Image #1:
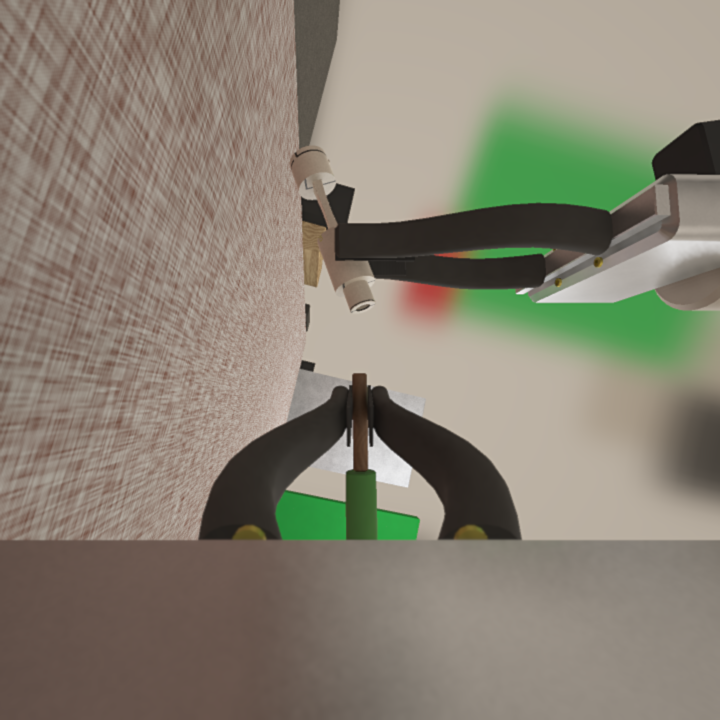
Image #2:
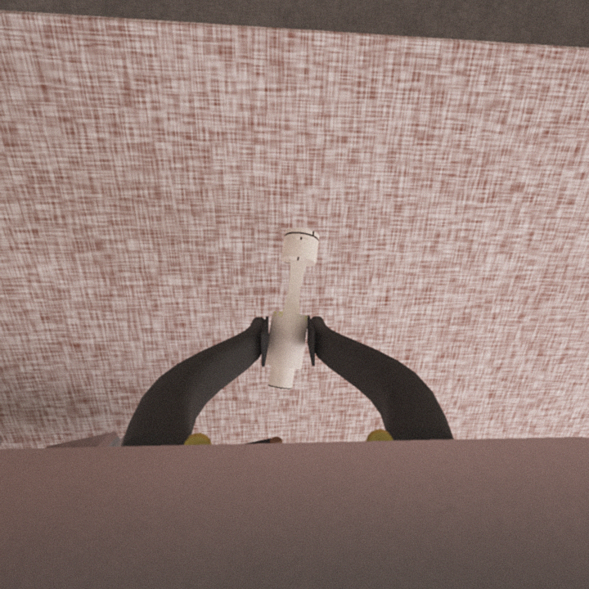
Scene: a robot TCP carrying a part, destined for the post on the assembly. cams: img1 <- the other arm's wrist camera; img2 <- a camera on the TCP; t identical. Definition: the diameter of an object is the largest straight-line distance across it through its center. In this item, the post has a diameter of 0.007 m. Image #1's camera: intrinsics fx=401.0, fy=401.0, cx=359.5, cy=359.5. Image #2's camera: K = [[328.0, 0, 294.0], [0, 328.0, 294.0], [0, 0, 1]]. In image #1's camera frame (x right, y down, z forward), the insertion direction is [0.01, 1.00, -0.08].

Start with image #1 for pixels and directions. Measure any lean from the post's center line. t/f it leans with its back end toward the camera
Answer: false
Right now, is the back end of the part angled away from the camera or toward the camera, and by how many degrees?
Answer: Away from the camera, 8 degrees
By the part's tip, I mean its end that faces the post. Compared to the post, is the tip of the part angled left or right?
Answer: Right.
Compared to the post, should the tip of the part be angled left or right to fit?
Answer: Left.
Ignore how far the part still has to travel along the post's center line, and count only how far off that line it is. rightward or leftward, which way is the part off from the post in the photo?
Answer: rightward
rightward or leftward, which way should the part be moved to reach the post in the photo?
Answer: leftward
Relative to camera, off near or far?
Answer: Far
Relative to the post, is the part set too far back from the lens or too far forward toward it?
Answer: Too far back from the lens, 2.8 mm.
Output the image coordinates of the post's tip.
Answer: (359,373)
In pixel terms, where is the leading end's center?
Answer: (363,307)
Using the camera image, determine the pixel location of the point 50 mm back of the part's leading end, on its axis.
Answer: (330,219)
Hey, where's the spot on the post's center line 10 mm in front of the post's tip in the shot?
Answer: (359,351)
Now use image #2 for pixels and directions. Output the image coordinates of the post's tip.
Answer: (276,439)
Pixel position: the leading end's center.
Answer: (279,387)
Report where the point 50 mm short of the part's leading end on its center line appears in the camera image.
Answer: (293,296)
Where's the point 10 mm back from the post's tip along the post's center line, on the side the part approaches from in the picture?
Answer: (275,422)
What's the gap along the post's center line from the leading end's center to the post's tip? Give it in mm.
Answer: 31.4 mm
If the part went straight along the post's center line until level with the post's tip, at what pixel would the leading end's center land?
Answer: (280,441)
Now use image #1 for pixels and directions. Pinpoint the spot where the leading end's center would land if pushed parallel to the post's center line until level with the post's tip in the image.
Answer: (364,373)
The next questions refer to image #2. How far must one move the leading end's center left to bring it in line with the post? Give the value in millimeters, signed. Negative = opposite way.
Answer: 2.6
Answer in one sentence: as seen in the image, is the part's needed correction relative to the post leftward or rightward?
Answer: Its needed correction is leftward.
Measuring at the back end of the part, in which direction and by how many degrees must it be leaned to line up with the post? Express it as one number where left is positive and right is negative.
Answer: +10°
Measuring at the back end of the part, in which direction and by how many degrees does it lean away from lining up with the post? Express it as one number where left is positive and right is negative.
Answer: -10°
